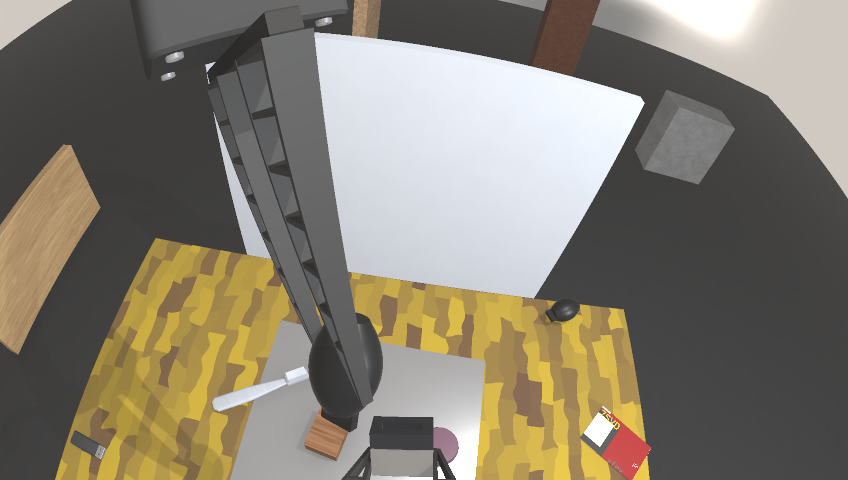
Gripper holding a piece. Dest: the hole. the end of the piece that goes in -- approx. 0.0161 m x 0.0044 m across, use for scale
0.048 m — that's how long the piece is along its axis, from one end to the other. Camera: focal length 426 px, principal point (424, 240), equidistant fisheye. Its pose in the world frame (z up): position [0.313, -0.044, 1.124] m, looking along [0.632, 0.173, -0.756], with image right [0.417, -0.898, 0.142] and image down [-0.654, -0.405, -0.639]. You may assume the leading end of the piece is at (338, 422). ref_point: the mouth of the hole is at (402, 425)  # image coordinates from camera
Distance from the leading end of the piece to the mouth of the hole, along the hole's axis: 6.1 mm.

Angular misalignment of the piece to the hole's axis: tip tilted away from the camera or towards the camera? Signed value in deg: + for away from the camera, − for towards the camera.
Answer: +3
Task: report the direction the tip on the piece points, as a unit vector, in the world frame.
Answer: [-0.63, -0.22, -0.75]
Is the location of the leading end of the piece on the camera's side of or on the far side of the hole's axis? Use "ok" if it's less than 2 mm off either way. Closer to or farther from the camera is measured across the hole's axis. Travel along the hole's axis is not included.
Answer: camera's side
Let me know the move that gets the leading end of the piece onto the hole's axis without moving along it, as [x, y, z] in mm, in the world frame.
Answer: [17.7, -21.4, -2.8]
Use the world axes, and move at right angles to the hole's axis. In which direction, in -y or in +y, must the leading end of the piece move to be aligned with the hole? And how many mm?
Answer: -y, 21 mm
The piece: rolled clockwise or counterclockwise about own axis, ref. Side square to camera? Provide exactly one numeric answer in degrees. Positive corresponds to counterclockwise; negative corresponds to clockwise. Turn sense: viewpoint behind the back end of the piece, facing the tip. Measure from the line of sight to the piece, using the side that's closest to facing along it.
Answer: -36
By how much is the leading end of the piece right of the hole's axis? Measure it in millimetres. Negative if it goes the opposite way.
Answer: -27
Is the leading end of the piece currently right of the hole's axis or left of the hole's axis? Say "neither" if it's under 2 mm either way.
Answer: left
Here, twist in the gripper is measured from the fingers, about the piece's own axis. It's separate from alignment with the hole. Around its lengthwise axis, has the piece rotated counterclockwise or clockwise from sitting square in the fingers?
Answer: counterclockwise
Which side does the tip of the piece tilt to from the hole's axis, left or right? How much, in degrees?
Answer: left, 10°
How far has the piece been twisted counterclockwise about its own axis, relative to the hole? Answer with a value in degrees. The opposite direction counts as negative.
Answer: -28
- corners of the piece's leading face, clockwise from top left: (321, 416), (327, 413), (355, 428), (349, 432)
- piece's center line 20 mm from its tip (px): (343, 382)
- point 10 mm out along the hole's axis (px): (401, 406)
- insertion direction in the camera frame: [0.00, 0.99, 0.11]
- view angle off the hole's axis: 59°
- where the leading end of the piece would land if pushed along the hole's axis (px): (339, 434)
